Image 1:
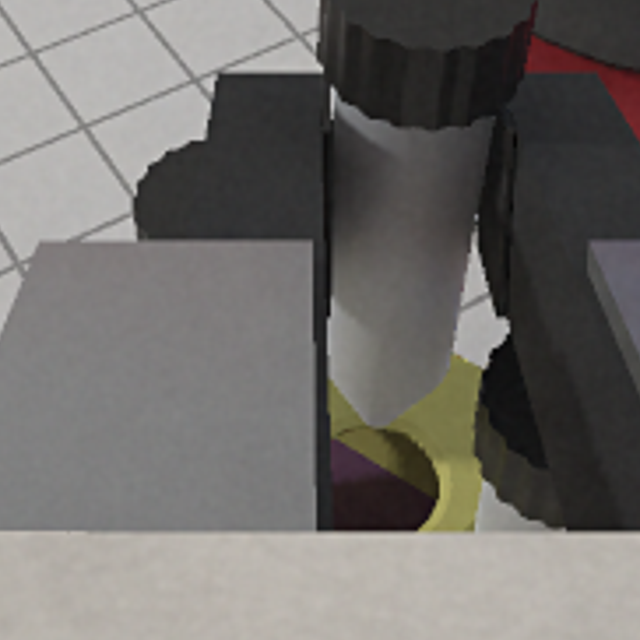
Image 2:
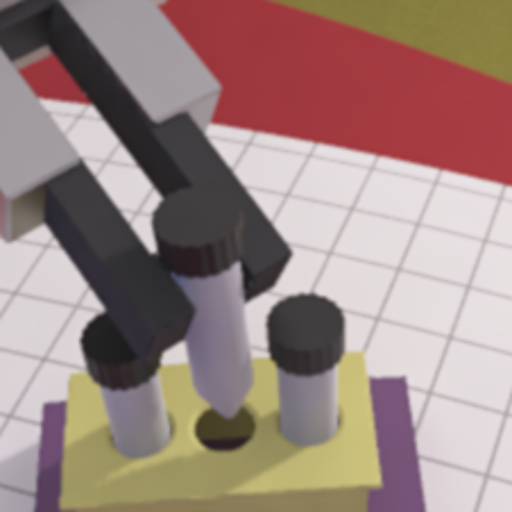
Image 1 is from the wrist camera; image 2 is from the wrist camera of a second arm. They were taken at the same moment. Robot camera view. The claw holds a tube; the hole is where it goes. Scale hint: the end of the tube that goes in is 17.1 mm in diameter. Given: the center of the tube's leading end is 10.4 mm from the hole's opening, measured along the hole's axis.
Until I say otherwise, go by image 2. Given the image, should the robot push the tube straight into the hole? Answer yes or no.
No. Shift the tube 2 mm left and 4 mm to the far side. Then push it straight in.
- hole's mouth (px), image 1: [373, 479]
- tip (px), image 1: [376, 414]
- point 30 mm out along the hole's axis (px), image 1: [381, 355]
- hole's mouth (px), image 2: [224, 425]
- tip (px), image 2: [229, 412]
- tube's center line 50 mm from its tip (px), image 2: [209, 294]
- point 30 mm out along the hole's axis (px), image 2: [215, 359]
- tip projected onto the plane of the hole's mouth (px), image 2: [231, 433]
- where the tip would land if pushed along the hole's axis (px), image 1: [374, 454]
